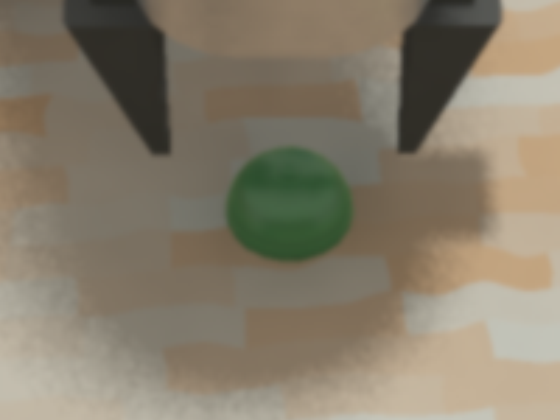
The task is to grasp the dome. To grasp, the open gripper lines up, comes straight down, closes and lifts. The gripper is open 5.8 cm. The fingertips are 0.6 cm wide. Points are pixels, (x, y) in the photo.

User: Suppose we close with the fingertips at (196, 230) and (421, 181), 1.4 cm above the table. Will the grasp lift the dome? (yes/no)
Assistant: no
